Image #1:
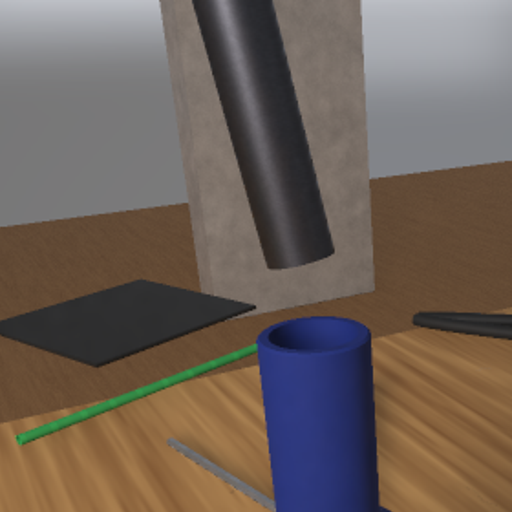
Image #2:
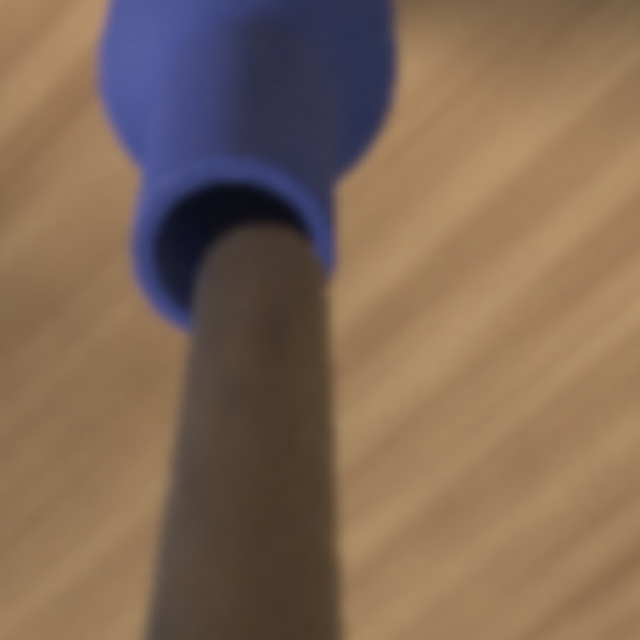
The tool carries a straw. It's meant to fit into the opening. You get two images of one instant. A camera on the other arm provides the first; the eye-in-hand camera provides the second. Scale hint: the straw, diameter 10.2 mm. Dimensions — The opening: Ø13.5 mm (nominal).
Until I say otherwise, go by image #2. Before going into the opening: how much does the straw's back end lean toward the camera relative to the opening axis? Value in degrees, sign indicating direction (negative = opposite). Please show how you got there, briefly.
If it were straight, the straw would be seen about 27° from end-on
It's seen about 16° from end-on
Its back end leans 27 - 16 = 11° toward the camera, so its tip points away from the camera
Final answer: +11
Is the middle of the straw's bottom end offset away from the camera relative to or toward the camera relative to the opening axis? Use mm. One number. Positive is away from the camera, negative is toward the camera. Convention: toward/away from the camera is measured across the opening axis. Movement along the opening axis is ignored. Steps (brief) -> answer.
Image #2: tip at (263, 290), opening at (233, 254)
Image #1: tip at (301, 259), opening at (313, 333)
Let g be the gap along the axis, d the offset away from image #2's camera, and s the offset to the right in image #2
s ≈ 2.5 mm
In image #2 it looks 2.6 mm out along the axis: 0.44 g + 0.9 d - 0.01 s = 2.6
In image #1 it looks 10.9 mm out along the axis: 0.94 g - 0.15 d + 0.3 s = 10.9
Solving: g = 10.4 mm, d = -2.2 mm
Final answer: -2.2
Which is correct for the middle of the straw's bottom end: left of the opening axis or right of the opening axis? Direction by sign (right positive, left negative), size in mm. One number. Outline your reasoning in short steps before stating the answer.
Tip at (263, 290), opening at (233, 254)
Gap along the axis ≈ 10.4 mm
Pushed straight in, it lands at (266, 231)
Its miss has a component of 31.2 px right
Scale that way ≈ 12.26 px/mm
Offset = 31.2 / 12.26 = 2.5 mm
Final answer: +2.5
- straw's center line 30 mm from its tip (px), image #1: (242, 37)
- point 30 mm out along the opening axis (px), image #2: (219, 445)
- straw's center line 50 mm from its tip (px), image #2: (249, 541)
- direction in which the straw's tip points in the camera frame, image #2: [0.06, -0.40, 0.91]
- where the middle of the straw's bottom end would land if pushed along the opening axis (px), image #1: (307, 327)
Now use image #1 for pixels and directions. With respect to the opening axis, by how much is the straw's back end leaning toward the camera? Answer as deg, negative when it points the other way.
-5
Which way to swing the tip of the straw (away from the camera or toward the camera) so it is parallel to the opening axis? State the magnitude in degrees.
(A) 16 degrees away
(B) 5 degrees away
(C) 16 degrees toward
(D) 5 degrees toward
B
